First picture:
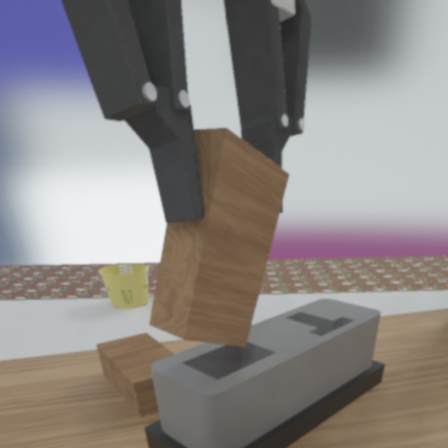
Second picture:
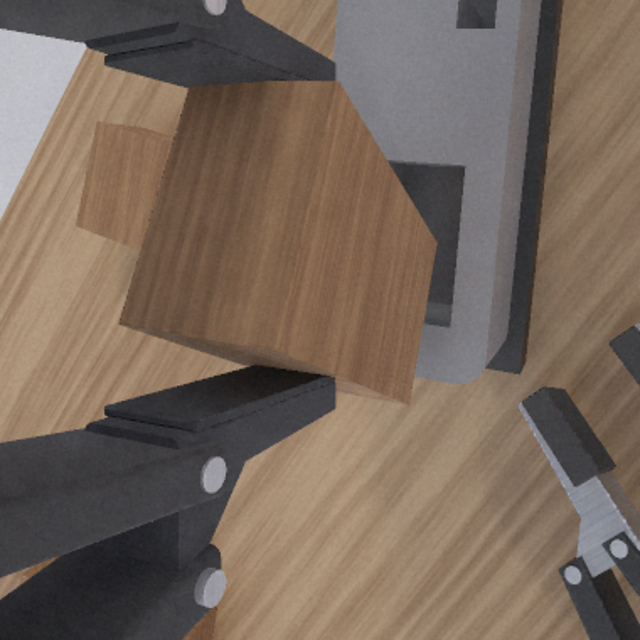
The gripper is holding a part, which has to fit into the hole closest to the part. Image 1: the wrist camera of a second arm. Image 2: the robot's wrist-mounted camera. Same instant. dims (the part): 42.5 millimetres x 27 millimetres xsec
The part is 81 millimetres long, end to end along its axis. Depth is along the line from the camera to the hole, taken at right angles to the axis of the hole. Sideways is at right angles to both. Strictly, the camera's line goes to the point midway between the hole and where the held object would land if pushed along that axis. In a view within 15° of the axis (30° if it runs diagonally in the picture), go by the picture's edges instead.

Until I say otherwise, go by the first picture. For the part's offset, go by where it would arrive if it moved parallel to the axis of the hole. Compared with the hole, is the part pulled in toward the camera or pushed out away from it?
Pulled in
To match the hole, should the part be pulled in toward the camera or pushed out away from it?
Pushed out
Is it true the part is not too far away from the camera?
Yes
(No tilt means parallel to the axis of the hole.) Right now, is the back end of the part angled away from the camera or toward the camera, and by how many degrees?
Away from the camera, 14 degrees
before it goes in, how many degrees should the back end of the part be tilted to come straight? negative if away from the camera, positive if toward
+14°
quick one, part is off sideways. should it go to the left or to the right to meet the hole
to the right
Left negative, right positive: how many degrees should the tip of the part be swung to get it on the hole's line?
17°
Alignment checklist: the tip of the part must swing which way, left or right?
right
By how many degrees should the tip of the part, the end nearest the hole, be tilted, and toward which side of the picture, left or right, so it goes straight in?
17° to the right
